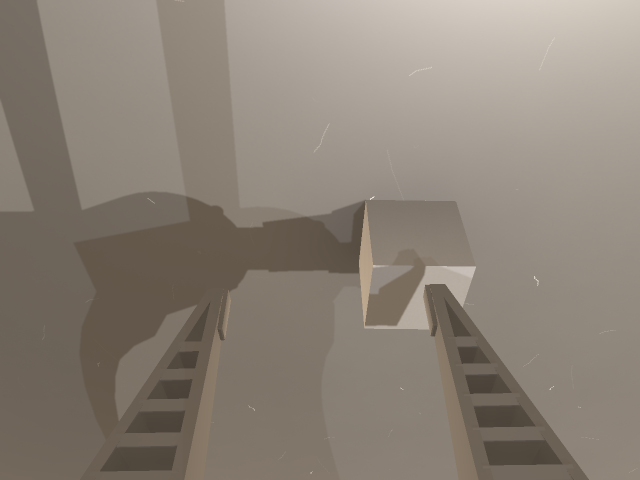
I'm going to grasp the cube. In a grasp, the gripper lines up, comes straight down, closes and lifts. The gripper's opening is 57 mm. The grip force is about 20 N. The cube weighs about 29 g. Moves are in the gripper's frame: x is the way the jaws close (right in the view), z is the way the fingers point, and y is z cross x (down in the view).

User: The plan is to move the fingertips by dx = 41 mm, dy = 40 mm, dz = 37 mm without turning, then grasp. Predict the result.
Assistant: The fingers miss it, and close on air.

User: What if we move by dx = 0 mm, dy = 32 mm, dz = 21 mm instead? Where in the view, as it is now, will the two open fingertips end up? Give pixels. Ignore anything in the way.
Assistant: [248, 308] and [405, 305]

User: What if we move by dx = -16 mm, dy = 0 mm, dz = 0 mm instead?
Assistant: [173, 295] and [367, 291]

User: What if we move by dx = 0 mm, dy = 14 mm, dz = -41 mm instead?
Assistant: [217, 453] and [440, 450]

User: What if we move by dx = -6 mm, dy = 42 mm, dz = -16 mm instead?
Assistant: [223, 415] and [398, 412]

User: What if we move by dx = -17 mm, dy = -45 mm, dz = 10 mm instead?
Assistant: [142, 146] and [370, 141]

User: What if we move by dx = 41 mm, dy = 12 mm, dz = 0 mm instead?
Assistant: [366, 316] and [551, 313]

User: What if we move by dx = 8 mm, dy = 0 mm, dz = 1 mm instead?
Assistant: [257, 292] and [451, 288]
